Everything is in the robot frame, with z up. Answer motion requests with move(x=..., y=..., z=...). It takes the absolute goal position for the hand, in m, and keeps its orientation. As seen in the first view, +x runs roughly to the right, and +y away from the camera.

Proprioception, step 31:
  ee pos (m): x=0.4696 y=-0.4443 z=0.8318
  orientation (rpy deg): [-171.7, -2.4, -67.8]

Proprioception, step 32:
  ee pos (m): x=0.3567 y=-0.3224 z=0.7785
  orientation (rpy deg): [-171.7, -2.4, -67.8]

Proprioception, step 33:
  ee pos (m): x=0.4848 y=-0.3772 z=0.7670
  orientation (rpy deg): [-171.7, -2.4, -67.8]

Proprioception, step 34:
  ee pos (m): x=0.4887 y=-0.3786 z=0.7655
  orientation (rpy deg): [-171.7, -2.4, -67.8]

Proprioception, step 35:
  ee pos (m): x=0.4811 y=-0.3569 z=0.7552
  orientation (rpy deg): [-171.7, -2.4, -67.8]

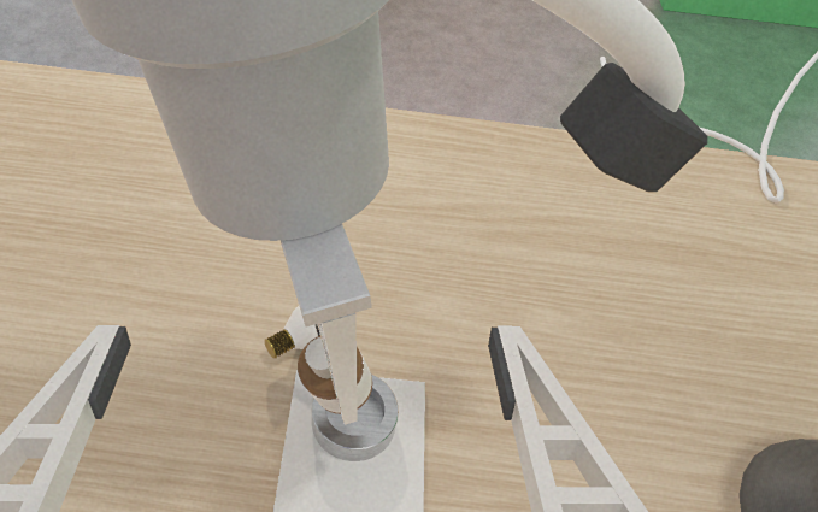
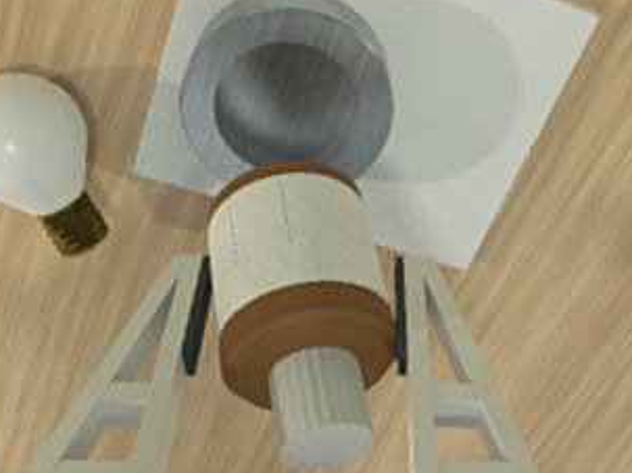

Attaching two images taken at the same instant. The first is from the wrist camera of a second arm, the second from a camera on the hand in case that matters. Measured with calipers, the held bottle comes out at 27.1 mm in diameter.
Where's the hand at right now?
x=0.4811 y=-0.3569 z=0.7552

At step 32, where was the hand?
x=0.3567 y=-0.3224 z=0.7785

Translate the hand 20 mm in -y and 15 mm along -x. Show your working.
Now at x=0.4811 y=-0.3569 z=0.7552
Move by x=-0.0150 y=-0.0200 z=0.0000
x: 0.4811 - 0.0150 = 0.4661
y: -0.3569 - 0.0200 = -0.3769
z: 0.7552 + 0.0000 = 0.7552
Final answer: move(x=0.4661, y=-0.3769, z=0.7552)
